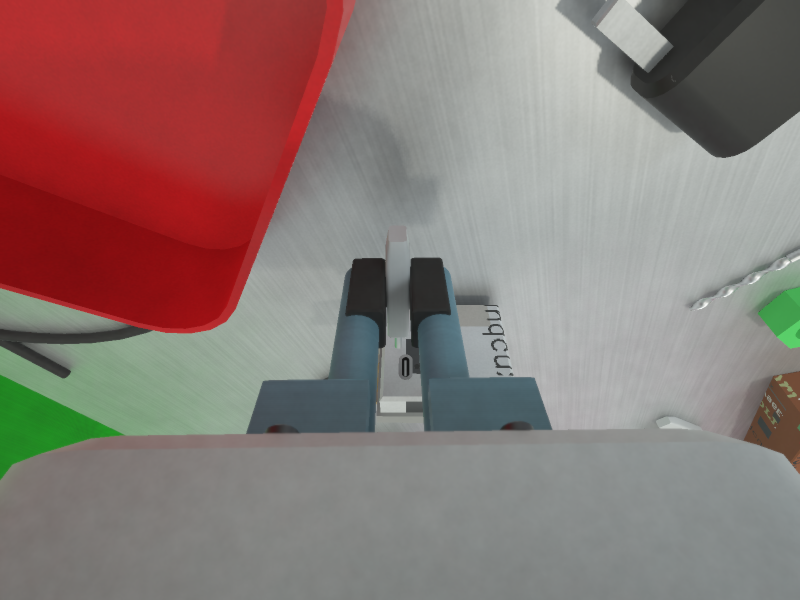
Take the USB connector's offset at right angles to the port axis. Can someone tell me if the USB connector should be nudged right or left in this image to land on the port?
It should be nudged right.
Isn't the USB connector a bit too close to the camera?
No
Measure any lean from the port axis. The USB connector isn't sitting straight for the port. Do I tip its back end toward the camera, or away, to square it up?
Toward
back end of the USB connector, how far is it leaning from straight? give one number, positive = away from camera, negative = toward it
+6°
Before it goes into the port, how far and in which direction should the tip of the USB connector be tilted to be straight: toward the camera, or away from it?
6° away from the camera
